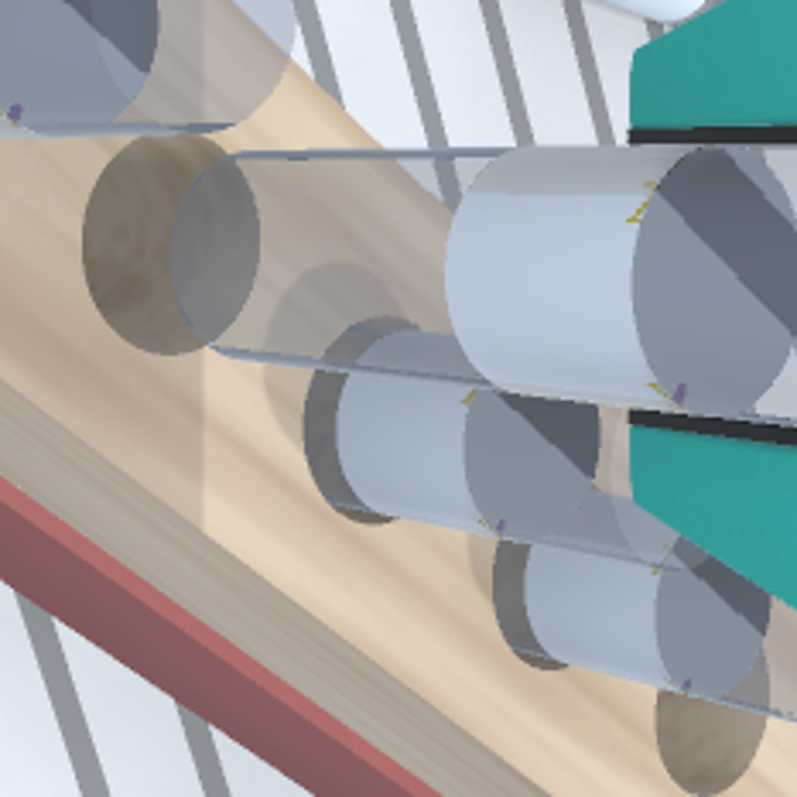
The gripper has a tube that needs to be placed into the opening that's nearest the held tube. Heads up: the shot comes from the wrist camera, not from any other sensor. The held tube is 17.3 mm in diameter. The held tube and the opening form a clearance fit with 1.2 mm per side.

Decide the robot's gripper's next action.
It's lined up and straight, so push it straight in.
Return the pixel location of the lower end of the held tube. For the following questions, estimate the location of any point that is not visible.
(244, 254)
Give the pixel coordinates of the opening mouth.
(174, 242)
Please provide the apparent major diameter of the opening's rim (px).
226 px
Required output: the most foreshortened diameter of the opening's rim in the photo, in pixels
178 px
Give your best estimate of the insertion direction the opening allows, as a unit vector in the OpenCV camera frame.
[-0.58, 0.00, 0.81]
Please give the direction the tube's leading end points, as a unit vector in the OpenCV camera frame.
[-0.58, 0.00, 0.81]
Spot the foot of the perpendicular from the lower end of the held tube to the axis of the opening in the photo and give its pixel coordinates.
(252, 245)
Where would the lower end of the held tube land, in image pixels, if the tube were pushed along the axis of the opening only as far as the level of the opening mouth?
(166, 250)
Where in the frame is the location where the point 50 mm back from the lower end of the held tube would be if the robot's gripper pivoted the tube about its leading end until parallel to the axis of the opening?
(757, 282)
